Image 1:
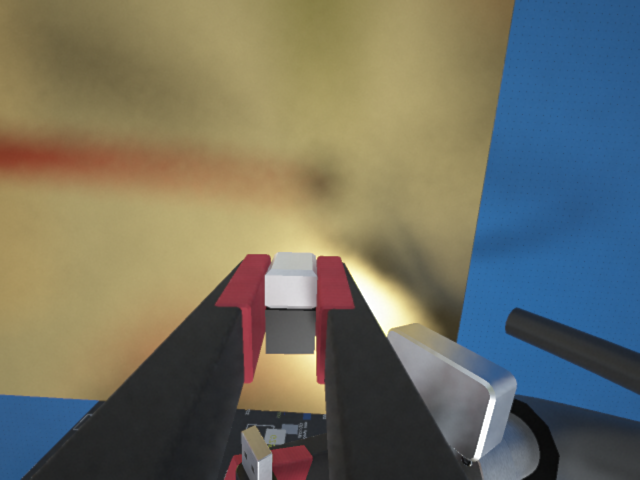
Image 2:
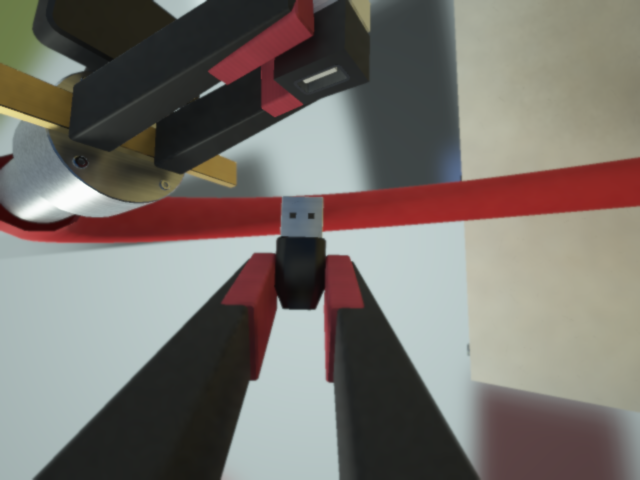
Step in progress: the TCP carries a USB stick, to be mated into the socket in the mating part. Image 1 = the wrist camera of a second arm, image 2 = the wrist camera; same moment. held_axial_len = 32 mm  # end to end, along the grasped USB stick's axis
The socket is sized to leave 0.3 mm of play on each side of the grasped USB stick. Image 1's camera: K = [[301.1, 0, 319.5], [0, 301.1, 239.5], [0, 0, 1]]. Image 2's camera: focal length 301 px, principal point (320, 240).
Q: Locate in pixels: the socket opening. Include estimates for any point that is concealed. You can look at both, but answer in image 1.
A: (292, 334)
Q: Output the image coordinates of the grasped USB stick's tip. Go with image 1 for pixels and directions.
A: (256, 441)
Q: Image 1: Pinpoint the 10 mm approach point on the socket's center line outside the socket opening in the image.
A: (291, 363)
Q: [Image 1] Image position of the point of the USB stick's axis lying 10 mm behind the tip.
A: (256, 470)
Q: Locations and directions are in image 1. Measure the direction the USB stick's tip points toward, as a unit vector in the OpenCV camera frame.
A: [0.04, -0.98, -0.20]
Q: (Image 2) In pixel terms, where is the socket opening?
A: (321, 80)
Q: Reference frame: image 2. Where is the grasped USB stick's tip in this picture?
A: (303, 198)
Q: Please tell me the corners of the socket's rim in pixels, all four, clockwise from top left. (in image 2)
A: (295, 83), (337, 66), (347, 78), (307, 93)
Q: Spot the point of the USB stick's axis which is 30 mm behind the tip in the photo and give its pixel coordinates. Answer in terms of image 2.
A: (299, 301)
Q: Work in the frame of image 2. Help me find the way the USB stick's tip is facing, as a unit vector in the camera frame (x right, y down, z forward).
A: [0.03, -0.99, 0.11]
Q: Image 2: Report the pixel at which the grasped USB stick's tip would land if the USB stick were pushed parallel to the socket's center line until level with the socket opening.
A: (306, 109)
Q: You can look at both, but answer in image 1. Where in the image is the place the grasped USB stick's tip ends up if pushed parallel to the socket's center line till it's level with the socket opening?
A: (255, 355)
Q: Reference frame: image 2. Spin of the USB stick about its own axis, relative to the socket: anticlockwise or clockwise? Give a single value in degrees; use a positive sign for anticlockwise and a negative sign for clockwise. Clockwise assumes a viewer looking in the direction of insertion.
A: -33.8
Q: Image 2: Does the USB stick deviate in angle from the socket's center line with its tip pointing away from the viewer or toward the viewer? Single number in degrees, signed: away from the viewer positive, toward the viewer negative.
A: -0.1
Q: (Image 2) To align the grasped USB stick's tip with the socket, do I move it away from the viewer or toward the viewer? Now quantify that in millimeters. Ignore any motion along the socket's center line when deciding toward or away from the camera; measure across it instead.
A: toward, 14.2 mm
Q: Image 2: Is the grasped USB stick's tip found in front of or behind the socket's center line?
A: behind
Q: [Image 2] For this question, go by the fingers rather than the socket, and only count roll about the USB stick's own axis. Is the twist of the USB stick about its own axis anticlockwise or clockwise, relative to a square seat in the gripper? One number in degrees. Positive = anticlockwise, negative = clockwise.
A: 0.0
